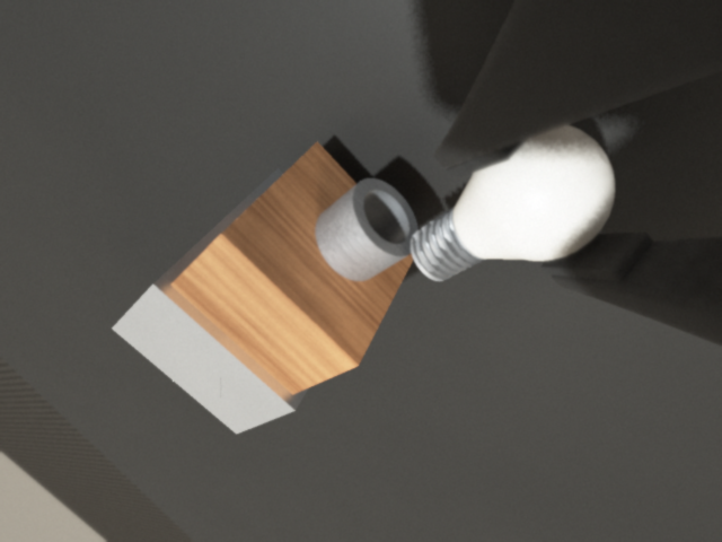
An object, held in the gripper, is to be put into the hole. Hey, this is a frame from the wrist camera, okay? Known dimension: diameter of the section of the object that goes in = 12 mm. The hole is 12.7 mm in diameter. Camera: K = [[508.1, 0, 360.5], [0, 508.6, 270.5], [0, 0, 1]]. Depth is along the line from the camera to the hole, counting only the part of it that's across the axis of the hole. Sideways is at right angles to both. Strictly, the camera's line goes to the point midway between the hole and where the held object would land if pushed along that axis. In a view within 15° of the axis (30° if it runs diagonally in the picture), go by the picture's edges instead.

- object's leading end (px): [429, 256]
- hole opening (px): [387, 216]
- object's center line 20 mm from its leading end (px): [509, 210]
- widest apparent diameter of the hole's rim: 61 px
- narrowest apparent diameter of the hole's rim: 36 px
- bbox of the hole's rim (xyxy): [363, 189, 409, 244]
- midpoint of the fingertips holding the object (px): [511, 207]
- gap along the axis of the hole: 3 mm
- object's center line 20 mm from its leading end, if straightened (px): [509, 210]
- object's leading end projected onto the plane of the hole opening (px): [420, 261]
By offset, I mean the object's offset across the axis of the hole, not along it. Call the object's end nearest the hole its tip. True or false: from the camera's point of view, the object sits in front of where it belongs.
False
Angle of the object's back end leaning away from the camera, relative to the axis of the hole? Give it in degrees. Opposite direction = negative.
0
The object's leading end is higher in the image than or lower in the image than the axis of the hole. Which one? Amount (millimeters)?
12 mm lower
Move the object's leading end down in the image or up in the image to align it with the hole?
up
